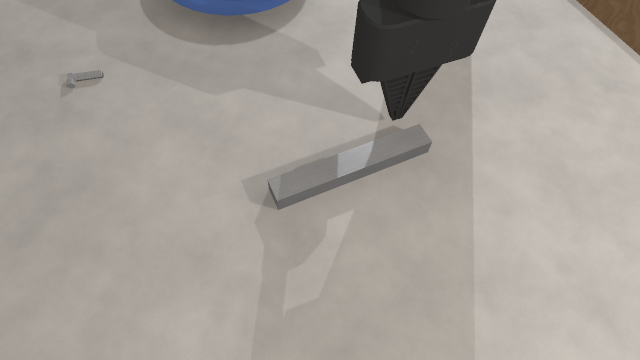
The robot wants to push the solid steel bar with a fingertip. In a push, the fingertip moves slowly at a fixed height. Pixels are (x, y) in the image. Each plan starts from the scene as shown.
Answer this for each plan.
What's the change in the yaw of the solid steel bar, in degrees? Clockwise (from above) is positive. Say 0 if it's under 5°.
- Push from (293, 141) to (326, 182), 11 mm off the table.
-17
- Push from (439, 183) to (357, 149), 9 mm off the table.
-21
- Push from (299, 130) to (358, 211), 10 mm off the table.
-42
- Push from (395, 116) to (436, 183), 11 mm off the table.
37
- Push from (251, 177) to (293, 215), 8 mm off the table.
-23
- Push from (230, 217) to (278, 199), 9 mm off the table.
0
